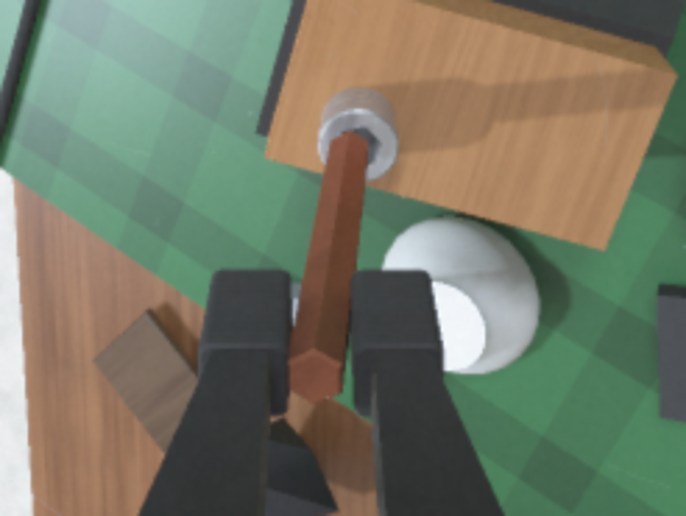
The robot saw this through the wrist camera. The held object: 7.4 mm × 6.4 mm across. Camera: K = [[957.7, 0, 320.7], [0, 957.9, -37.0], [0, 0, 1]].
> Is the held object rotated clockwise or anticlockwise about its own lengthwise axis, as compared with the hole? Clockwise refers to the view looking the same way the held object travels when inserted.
Anticlockwise
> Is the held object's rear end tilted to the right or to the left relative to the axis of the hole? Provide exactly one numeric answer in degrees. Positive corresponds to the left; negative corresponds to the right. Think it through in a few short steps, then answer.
Tip at [349, 149]
50 mm back along its center line: [320, 337]
If it were straight, that would be at [341, 342]
The difference has a component of 20.9 px to the left
At about 8.34 px/mm, that's 20.9 / 8.34 = 2.5 mm
Its rear end leans asin(2.5 / 50) = 3° that way, so its tip points to the right
=> 3
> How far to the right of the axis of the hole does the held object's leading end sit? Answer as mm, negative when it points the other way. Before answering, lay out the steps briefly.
Tip at [349, 149], hole at [358, 147]
Gap along the axis ≈ 2.7 mm
Pushed straight in, it lands at [349, 142]
Its miss has a component of 8.8 px to the left
Scale that way ≈ 5.79 px/mm
Offset = 8.8 / 5.79 = 1.5 mm
=> -1.5
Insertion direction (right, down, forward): [0.05, -0.28, 0.96]
